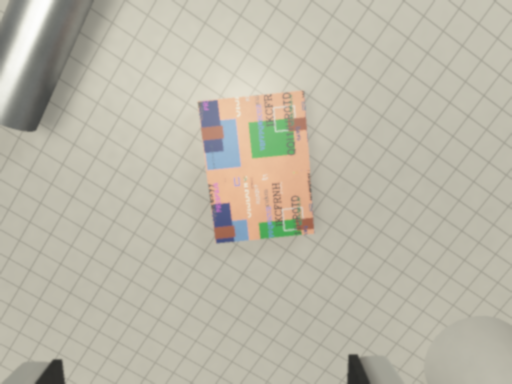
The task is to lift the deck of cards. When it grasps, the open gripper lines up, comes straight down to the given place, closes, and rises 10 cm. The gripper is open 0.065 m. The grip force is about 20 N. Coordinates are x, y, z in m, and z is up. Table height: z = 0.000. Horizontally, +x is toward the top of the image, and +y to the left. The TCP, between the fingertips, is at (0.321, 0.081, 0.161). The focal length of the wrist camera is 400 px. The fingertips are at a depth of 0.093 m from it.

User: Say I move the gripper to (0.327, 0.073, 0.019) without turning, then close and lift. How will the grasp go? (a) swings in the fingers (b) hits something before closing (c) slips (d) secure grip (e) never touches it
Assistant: e
